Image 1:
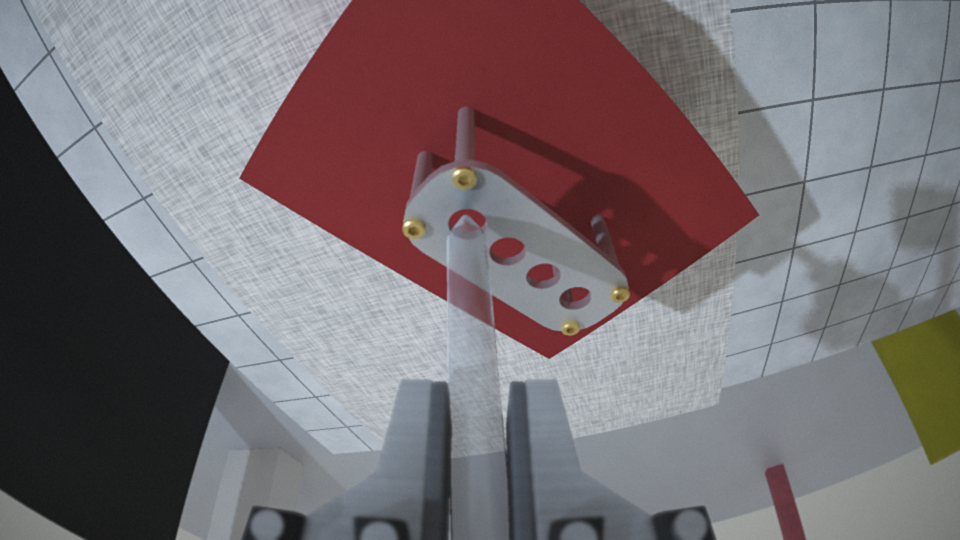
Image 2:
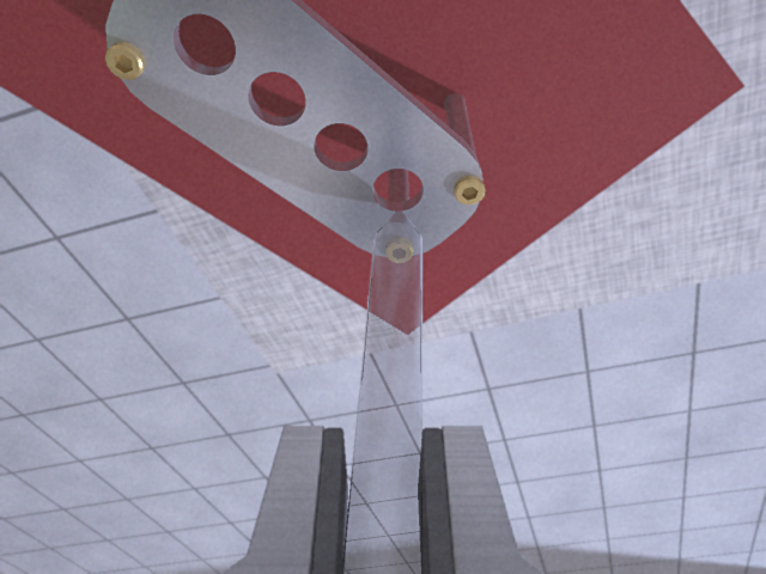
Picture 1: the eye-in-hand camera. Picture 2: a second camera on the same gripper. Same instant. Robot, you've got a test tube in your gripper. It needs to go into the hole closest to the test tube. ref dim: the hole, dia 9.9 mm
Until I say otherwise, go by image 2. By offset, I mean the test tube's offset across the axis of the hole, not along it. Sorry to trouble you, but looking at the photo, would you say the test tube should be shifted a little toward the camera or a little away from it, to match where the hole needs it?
toward

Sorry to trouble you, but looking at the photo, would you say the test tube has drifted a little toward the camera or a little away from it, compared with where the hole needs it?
away

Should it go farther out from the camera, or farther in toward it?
Farther in toward the camera, 4.0 mm.

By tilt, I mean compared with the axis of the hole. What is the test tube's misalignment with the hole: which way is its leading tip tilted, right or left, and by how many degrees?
Right, 2.3 degrees

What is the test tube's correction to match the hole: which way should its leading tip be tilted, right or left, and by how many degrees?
Left, 2.3 degrees

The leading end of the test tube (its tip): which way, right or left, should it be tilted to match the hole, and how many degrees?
Left, 2.3°
